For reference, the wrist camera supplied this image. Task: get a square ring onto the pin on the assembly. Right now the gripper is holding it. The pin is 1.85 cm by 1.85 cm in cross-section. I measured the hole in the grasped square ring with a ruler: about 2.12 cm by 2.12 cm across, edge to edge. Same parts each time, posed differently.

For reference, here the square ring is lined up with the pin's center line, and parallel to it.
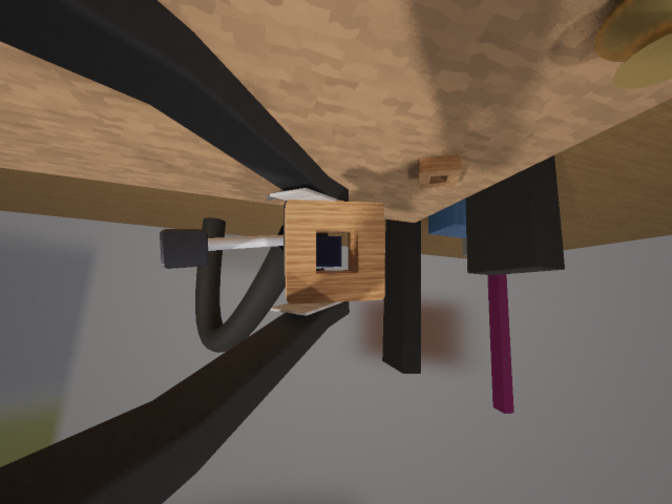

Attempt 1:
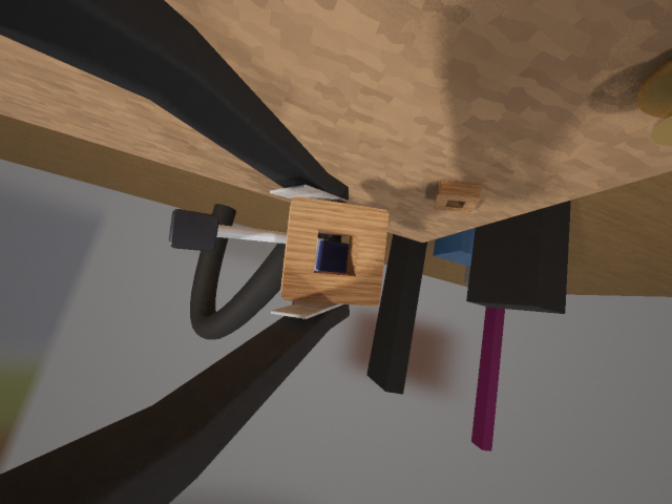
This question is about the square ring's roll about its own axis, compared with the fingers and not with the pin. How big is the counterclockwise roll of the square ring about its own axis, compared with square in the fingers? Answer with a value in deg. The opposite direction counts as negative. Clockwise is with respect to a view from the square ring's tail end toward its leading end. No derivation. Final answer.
-7
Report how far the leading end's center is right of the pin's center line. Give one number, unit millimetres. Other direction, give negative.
-5.9
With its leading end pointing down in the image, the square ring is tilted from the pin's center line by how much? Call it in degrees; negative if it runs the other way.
1
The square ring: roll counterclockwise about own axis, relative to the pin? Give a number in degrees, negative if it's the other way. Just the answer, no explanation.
3
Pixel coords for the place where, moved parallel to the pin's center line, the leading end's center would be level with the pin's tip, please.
[328, 252]
